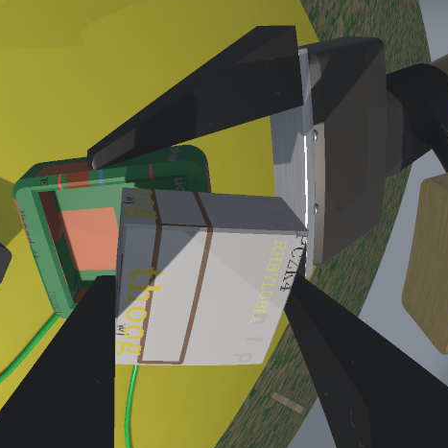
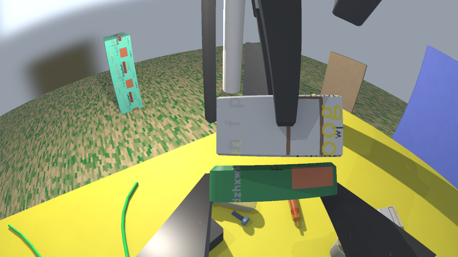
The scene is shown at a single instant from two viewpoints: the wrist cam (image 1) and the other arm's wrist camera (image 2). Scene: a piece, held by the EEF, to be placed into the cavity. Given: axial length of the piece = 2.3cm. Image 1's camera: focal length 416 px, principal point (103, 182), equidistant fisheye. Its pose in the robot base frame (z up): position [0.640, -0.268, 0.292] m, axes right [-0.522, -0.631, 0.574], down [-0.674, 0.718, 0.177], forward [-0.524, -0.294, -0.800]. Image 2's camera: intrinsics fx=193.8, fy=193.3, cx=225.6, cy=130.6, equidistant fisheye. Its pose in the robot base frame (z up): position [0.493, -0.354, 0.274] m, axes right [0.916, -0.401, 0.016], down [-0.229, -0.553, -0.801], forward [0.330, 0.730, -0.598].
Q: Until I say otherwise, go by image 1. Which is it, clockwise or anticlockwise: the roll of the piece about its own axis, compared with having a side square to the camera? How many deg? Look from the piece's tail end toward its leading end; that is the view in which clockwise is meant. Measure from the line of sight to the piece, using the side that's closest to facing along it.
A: clockwise, 23°
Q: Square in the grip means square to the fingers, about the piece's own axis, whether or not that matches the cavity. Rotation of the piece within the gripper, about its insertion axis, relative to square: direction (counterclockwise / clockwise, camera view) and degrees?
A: clockwise, 4°
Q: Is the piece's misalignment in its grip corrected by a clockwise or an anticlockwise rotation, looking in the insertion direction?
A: Anticlockwise
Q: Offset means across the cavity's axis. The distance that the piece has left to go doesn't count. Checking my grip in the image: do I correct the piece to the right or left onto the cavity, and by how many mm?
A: Left, 23.3 mm
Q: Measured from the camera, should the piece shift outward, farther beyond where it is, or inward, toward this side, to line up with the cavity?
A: Outward
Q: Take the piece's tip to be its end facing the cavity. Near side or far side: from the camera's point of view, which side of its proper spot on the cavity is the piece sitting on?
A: Near side
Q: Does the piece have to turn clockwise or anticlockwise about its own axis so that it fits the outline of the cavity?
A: anticlockwise
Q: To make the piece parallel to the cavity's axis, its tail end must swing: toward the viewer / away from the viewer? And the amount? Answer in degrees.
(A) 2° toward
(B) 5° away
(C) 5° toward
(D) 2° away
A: B
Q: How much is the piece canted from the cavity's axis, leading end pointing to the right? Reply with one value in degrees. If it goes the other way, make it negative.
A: -12
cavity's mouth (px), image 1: (120, 251)
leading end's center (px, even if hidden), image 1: (192, 261)
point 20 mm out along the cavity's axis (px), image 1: (106, 289)
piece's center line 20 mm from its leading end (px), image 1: (204, 301)
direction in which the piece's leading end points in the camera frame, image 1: [0.03, -0.38, 0.92]
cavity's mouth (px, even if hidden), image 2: (270, 167)
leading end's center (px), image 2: (279, 151)
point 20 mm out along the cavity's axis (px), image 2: (268, 135)
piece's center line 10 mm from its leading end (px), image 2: (279, 130)
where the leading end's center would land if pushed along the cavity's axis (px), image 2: (279, 165)
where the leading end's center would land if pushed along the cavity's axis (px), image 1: (193, 249)
